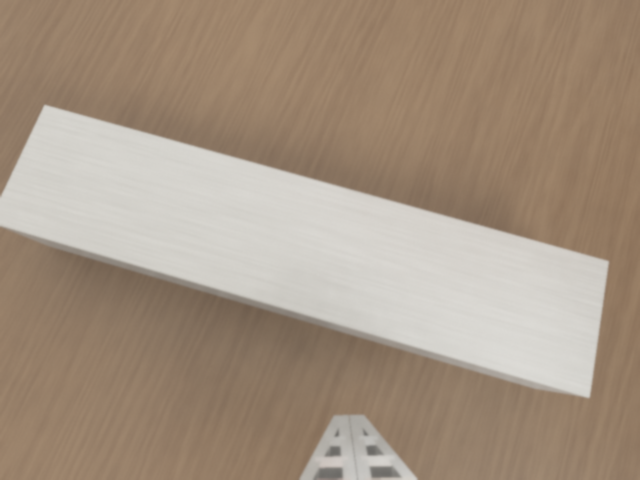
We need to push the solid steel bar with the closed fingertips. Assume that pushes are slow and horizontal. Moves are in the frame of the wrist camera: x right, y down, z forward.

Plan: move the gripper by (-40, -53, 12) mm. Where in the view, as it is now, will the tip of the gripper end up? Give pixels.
(216, 240)

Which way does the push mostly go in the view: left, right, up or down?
up

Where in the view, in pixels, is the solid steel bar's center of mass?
(300, 253)

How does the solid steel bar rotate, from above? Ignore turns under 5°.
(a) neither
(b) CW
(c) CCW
b

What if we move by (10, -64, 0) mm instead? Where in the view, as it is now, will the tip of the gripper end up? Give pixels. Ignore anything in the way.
(385, 201)

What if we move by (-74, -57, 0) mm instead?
(84, 225)

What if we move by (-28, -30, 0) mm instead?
(247, 322)

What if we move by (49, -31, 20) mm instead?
(496, 306)
